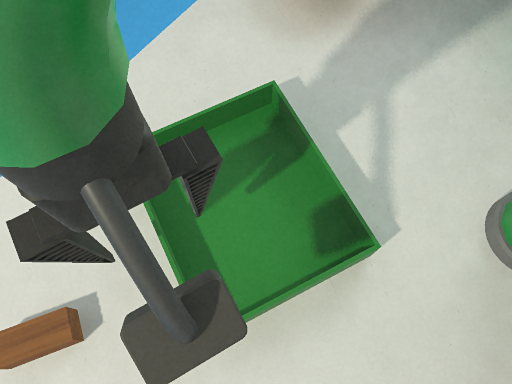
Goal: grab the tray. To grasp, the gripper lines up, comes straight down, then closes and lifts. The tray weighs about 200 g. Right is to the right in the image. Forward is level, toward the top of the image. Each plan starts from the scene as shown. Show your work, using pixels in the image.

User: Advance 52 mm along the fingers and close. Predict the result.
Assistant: Open fingertips: (131, 269) and (202, 231)
Their height above the table: 9 mm
Way in: clear.
The fingers overlap it by 29 mm from their tips.
Width at the pads: 4 mm
Once gripped, the pads press on it head-on.
Weight: about 200 g
Center of mass: (244, 204), 89 mm horizontally from the middle of where it's gripped
The pads can hold that.
Answer: It's held firmly, and lifts cleanly.

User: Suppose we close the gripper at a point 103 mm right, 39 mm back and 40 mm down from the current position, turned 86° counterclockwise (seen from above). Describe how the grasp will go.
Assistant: Open fingertips: (253, 250) and (290, 327)
Their height above the table: 21 mm
Way in: clear.
The fingers overlap it by 18 mm from their tips.
Width at the pads: 3 mm
Once gripped, the pads press on it head-on.
Weight: about 200 g
Center of mass: (244, 204), 104 mm horizontally from the middle of where it's gripped
The pads can hold that.
Answer: It's held firmly, and lifts cleanly.

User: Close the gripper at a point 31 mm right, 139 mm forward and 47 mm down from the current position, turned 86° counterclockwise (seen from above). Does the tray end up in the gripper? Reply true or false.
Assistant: Open fingertips: (191, 98) and (219, 153)
Their height above the table: 15 mm
Way in: clear.
The fingers overlap it by 24 mm from their tips.
Width at the pads: 3 mm
Once gripped, the pads press on it head-on.
Weight: about 200 g
Center of mass: (244, 204), 103 mm horizontally from the middle of where it's gripped
The pads can hold that.
Answer: true

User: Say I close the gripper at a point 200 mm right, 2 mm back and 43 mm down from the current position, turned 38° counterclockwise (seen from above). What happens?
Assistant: Open fingertips: (360, 287) and (382, 214)
Their height above the table: 18 mm
Way in: clear.
The fingers overlap it by 20 mm from their tips.
They meet a corner or a slope.
That's too steep for friction to hold.
Answer: It slips out as the fingers close.

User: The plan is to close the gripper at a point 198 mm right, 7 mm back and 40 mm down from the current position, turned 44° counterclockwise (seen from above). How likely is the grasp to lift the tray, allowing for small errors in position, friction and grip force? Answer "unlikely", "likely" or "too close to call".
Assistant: Open fingertips: (363, 294) and (377, 217)
Their height above the table: 21 mm
Way in: clear.
The fingers overlap it by 17 mm from their tips.
They meet a corner or a slope.
That's too steep for friction to hold.
Answer: unlikely

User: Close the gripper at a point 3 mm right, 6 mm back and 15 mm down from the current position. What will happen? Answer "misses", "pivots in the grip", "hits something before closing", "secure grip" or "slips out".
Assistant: Open fingertips: (122, 267) and (200, 225)
Their height above the table: 47 mm
Way in: clear.
Between the pads: nothing. They close 8 mm short of it.
Answer: misses

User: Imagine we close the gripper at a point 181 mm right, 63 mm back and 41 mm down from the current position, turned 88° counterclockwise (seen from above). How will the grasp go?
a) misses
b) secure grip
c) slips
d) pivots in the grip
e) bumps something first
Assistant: Open fingertips: (335, 277) and (382, 355)
Their height above the table: 20 mm
Way in: a finger hits the tray at (340, 268).
Answer: e

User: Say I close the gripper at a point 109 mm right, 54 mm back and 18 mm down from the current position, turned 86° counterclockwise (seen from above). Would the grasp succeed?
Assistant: Open fingertips: (261, 262) and (301, 345)
Their height above the table: 43 mm
Way in: clear.
Between the pads: nothing. They close 4 mm short of it.
Answer: No
